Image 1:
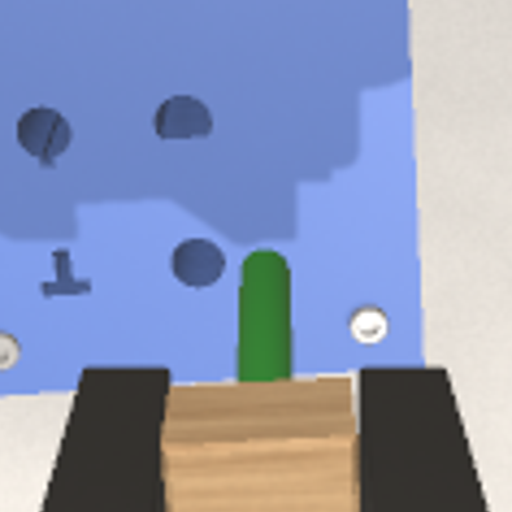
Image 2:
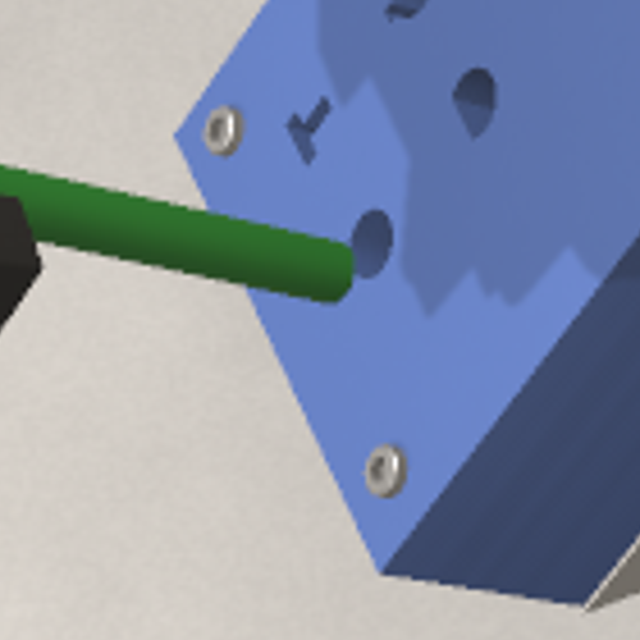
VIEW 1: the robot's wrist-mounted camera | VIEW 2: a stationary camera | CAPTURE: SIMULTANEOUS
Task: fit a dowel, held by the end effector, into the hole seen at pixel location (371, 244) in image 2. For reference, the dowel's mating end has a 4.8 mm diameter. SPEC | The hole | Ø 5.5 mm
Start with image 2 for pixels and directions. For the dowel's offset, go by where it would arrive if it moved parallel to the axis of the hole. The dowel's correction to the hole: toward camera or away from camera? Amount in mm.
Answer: Away from camera, 6.6 mm.
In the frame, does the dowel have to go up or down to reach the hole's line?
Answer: It has to go up in the frame.
